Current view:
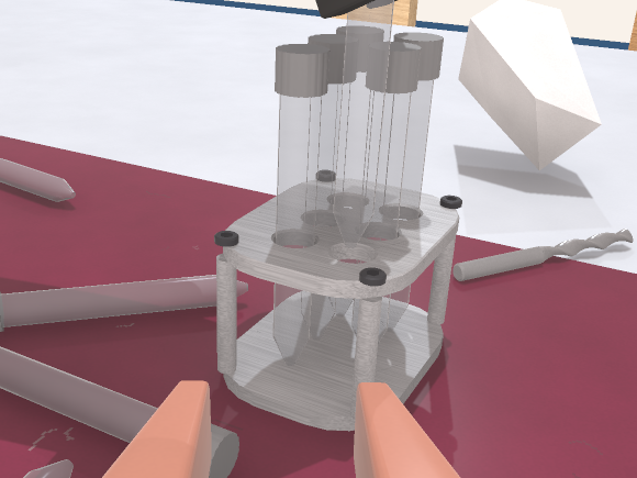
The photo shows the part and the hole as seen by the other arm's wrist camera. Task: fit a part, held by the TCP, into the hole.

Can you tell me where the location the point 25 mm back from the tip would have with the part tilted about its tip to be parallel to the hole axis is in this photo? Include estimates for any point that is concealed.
(357, 145)
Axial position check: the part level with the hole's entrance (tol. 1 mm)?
Yes
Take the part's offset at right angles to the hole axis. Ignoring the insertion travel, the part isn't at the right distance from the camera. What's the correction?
Bring it closer to the camera.
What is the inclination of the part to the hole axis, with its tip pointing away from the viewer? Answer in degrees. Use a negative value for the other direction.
0
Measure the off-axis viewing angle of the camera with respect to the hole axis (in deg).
65
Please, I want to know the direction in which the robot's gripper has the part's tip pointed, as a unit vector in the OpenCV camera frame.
[-0.04, 0.90, 0.44]
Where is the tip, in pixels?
(350, 246)
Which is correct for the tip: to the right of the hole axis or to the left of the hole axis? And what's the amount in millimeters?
0.6 mm left
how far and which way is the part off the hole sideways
0.6 mm left
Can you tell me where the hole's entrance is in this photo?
(352, 252)
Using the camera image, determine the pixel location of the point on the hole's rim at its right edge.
(375, 254)
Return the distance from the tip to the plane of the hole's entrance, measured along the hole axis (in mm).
0.2
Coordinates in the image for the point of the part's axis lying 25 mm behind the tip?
(358, 145)
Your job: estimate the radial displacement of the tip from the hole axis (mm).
3.3
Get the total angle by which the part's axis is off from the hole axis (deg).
1
